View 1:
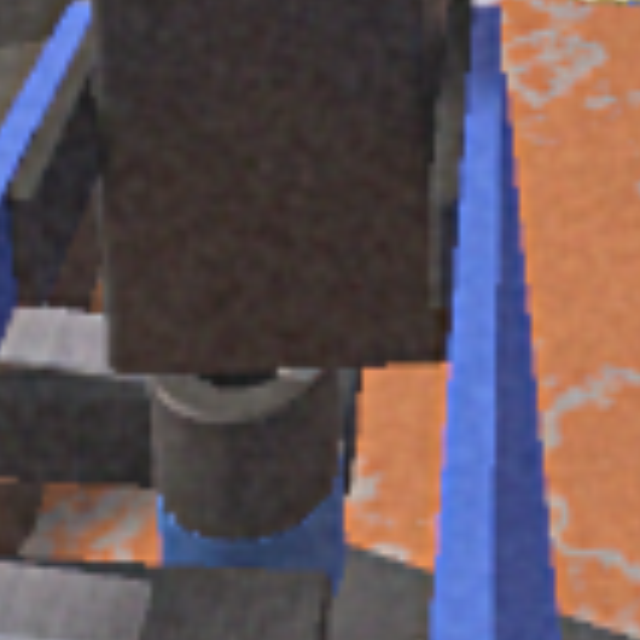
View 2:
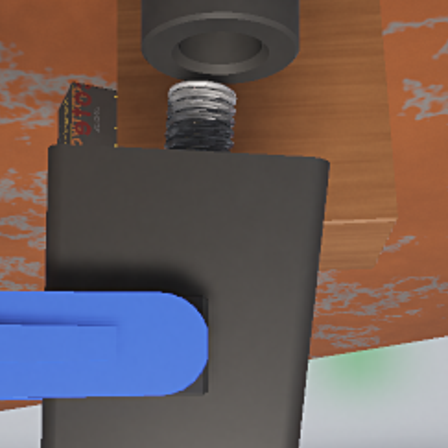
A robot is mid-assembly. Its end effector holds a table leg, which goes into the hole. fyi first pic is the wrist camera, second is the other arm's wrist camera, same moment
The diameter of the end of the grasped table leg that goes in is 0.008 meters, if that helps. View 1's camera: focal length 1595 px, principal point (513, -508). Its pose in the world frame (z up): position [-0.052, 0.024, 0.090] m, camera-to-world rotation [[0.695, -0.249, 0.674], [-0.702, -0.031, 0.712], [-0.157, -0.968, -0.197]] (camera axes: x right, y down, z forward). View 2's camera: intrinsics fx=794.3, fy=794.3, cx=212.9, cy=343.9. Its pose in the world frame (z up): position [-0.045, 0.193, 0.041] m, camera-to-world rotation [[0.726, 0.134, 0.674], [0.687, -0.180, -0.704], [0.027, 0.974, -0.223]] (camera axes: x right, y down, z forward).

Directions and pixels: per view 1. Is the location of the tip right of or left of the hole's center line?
Right
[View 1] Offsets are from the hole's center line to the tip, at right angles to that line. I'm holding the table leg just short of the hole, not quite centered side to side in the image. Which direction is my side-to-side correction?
Leftward.
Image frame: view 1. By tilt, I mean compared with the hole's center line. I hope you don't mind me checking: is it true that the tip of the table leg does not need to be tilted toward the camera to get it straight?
No
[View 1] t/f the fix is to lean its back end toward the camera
false
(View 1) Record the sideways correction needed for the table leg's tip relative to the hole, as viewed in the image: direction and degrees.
Left, 2°
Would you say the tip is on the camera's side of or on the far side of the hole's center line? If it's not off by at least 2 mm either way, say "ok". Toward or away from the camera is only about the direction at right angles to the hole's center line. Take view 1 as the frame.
Camera's side
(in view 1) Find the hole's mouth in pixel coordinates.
(243, 344)
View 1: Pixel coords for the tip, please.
(307, 344)
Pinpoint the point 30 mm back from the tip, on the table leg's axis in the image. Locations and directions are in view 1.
(286, 51)
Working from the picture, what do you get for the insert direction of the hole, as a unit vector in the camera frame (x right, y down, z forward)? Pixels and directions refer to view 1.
[0.00, 0.97, 0.22]
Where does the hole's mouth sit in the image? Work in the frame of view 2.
(220, 54)
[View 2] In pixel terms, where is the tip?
(202, 93)
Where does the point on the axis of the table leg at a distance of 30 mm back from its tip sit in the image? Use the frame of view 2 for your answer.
(184, 355)
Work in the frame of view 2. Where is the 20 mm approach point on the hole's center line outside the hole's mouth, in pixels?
(221, 240)
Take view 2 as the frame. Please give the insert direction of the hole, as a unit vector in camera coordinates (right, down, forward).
[-0.01, -1.00, 0.07]
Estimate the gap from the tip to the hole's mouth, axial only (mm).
2 mm
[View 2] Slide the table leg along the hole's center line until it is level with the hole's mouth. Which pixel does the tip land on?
(202, 77)
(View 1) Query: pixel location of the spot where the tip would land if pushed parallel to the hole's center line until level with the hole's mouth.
(307, 362)
